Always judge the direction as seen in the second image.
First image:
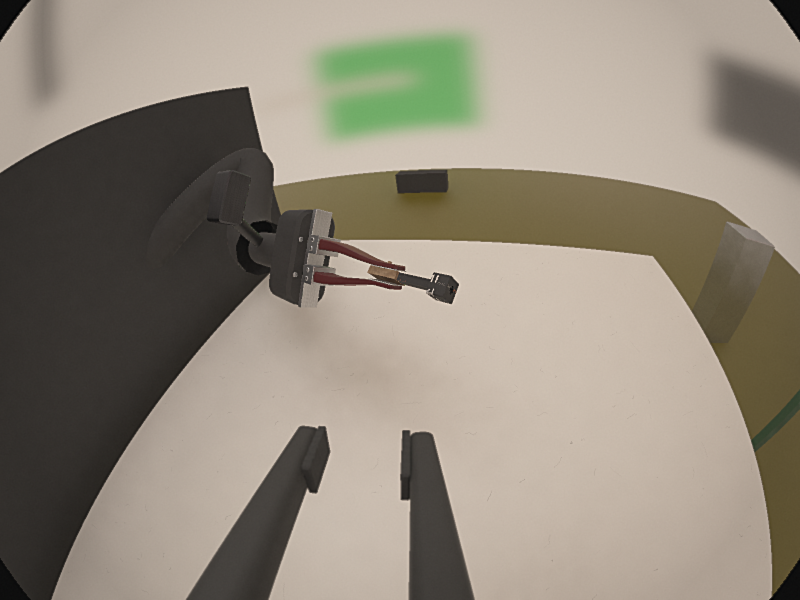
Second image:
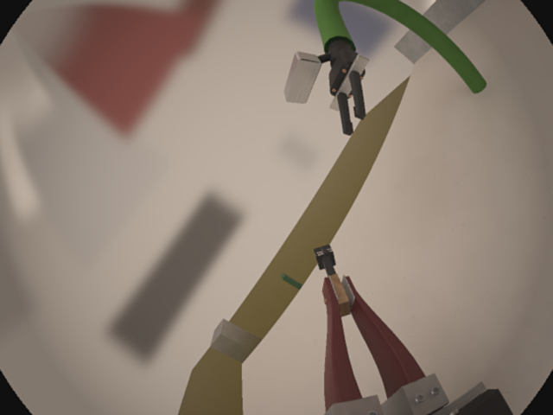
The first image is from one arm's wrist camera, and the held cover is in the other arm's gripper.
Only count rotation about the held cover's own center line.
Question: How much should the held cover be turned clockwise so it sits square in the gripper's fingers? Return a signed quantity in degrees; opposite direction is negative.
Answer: +19
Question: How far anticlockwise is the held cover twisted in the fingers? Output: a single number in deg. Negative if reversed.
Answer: +19
